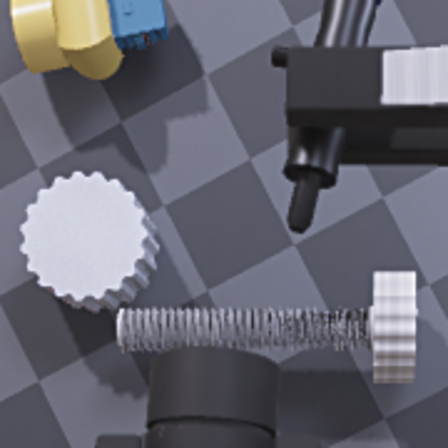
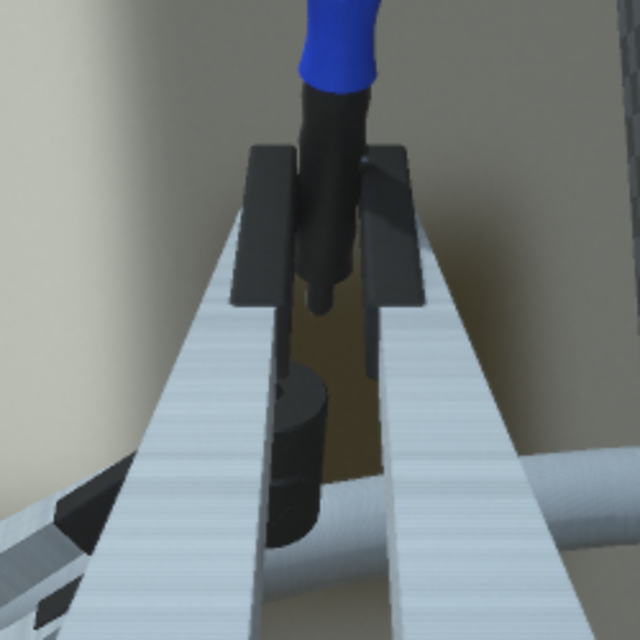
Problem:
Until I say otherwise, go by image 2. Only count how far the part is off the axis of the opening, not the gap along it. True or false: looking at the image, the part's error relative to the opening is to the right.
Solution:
True
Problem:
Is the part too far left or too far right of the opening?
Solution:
right
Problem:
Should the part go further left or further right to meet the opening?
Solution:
left
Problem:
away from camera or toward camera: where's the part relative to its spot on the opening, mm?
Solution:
toward camera, 10 mm
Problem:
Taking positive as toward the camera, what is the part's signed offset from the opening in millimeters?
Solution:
+10 mm
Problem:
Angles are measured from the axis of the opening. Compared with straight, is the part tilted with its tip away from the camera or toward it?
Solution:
It's tilted with its tip away from the camera.
